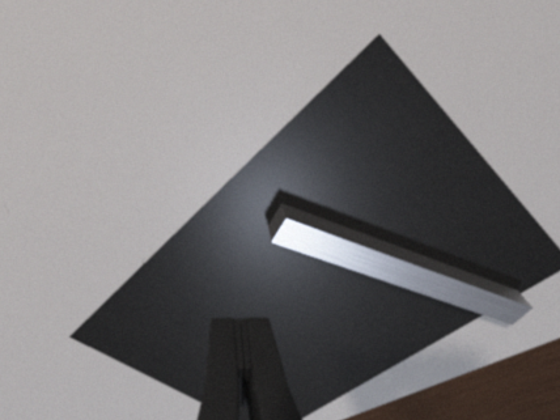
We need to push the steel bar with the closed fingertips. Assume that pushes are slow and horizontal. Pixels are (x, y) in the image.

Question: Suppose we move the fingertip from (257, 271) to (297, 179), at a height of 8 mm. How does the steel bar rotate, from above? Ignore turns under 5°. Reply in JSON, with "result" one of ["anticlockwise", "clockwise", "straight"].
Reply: {"result": "clockwise"}
